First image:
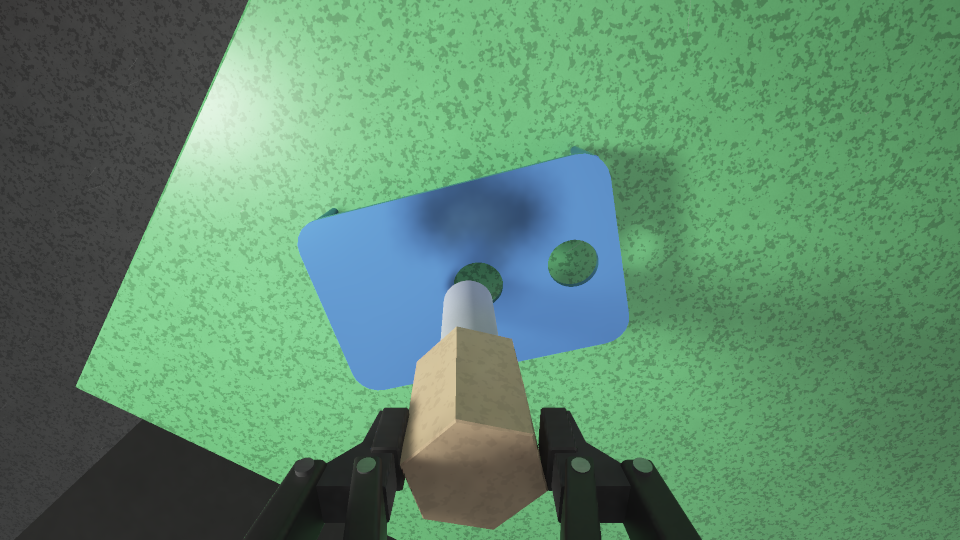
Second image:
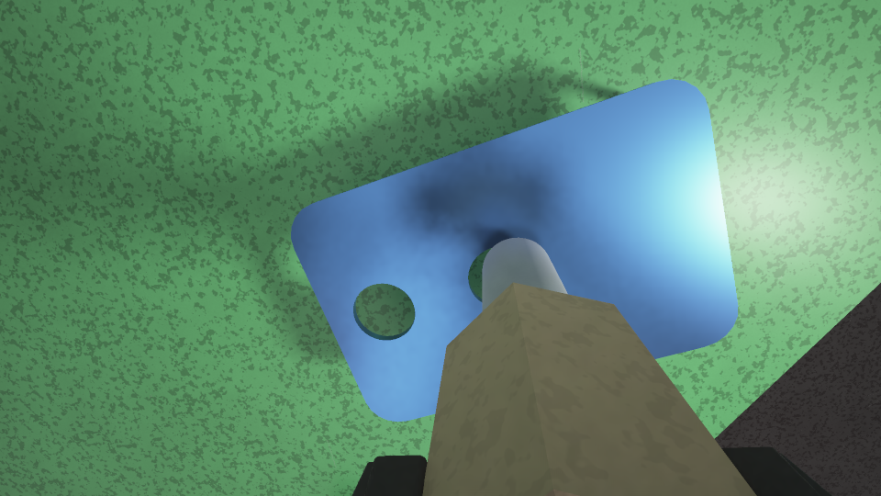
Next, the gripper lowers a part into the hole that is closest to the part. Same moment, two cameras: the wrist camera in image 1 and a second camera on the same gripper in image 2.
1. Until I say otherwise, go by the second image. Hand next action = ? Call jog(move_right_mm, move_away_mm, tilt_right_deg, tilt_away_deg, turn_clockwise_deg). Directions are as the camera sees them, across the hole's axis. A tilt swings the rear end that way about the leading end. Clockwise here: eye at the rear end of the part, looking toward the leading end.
jog(-6.3, 4.5, 3, 0, 0)
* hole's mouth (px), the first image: [478, 285]
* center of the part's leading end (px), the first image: [468, 303]
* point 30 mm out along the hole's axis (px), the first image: [478, 313]
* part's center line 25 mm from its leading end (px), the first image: [469, 328]
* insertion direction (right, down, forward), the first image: [0.00, -0.37, 0.93]
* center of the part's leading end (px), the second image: [516, 270]
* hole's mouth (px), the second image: [501, 277]
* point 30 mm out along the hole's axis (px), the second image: [510, 313]
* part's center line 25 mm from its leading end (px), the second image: [523, 300]
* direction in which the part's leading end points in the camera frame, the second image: [0.10, -0.30, 0.95]
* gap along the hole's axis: 8.2 mm
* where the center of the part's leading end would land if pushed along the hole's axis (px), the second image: [513, 262]
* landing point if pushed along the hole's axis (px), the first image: [468, 295]
